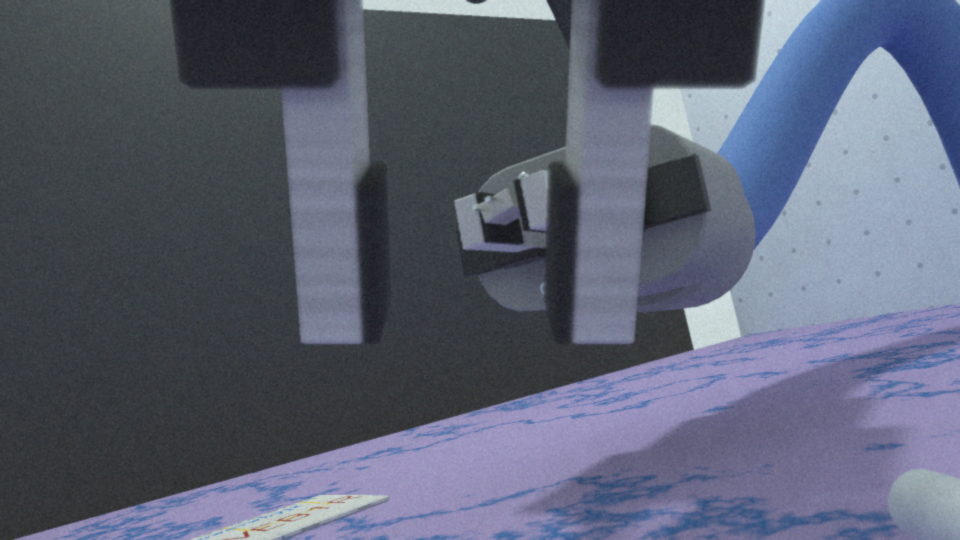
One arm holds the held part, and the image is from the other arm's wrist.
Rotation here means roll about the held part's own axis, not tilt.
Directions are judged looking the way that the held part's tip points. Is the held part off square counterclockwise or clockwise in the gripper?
clockwise
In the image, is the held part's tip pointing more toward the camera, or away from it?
toward
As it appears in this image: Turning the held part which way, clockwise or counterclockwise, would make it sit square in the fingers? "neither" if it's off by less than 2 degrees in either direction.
clockwise
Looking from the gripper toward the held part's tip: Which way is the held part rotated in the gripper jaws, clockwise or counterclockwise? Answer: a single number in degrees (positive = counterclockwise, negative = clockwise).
-11.2
